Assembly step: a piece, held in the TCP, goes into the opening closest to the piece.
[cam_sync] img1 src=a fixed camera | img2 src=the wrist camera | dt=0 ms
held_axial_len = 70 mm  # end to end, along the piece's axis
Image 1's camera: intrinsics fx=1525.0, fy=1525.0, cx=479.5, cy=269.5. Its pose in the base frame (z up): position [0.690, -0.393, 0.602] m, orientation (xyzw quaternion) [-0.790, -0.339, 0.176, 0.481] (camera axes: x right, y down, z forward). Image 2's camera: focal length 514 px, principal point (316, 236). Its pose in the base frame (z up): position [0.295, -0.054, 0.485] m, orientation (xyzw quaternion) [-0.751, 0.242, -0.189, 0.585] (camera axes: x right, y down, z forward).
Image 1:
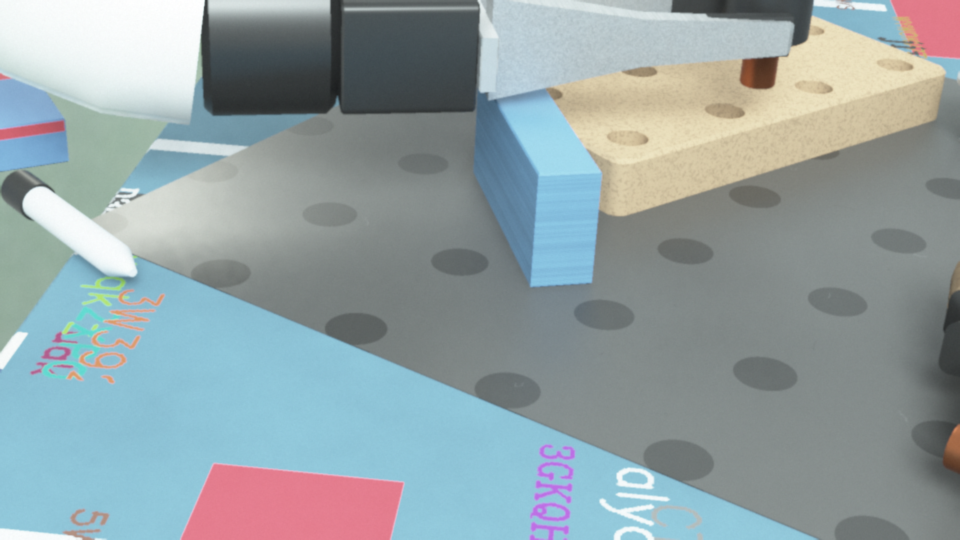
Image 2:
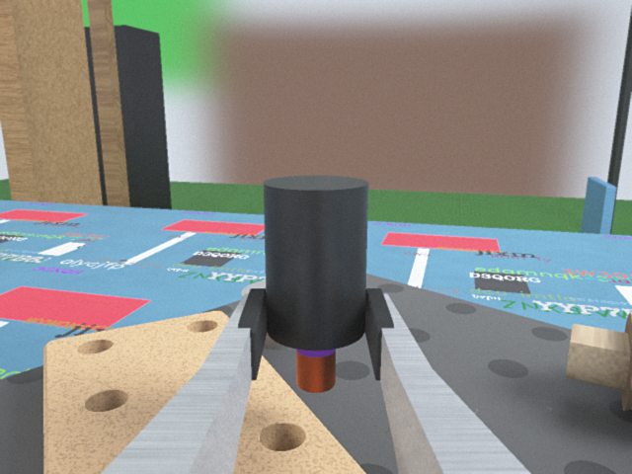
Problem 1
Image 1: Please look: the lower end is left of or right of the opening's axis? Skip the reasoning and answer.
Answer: right
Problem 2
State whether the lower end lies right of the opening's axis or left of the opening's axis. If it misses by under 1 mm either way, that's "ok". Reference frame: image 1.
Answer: right
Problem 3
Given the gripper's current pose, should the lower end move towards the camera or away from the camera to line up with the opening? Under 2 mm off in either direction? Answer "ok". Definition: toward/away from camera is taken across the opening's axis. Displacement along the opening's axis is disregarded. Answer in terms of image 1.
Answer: away
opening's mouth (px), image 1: (725, 110)
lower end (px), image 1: (757, 83)
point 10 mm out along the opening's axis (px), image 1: (728, 86)
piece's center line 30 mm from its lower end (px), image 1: (767, 7)
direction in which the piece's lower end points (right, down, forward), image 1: [-0.05, 0.88, 0.48]
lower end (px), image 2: (315, 383)
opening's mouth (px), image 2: (282, 436)
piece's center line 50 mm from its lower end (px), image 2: (315, 242)
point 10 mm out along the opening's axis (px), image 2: (282, 409)
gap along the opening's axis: 15.9 mm
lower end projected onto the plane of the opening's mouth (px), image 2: (315, 423)
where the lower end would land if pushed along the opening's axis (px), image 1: (751, 121)
